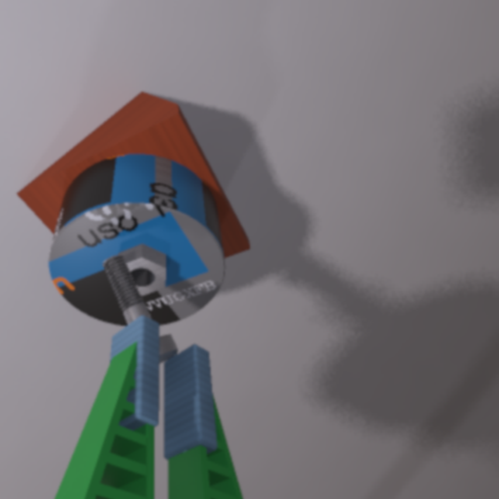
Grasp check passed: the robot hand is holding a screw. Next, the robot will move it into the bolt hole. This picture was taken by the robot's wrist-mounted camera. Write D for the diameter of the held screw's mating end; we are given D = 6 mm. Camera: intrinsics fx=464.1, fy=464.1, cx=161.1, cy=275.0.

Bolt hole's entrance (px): (141, 277)
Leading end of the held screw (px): (112, 260)
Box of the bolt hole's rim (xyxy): [127, 268, 155, 286]
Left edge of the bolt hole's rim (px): (127, 276)
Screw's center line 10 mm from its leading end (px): (128, 294)
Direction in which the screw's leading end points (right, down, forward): [-0.41, -0.87, 0.28]
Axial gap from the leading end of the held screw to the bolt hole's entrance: 2 mm
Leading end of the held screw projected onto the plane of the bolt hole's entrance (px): (113, 255)
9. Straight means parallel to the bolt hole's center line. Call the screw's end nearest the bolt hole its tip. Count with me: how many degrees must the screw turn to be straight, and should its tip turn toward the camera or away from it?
24 degrees, away from the camera.
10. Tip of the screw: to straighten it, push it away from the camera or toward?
Away
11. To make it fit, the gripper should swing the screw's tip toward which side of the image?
Right
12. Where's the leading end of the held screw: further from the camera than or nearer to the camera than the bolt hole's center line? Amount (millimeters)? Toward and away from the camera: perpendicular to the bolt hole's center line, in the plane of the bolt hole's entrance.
7 mm nearer
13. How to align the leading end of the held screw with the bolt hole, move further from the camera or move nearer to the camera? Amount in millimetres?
7 mm further
